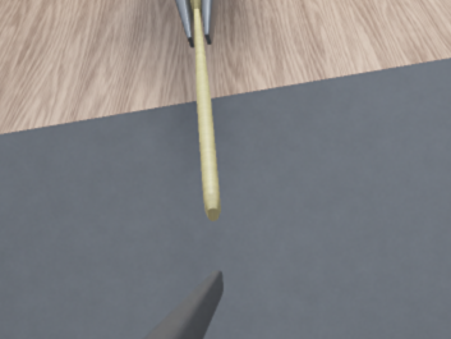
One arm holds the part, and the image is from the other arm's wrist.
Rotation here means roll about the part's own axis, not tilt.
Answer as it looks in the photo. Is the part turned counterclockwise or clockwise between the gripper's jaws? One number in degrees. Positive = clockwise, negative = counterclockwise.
9
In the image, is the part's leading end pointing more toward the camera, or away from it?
toward
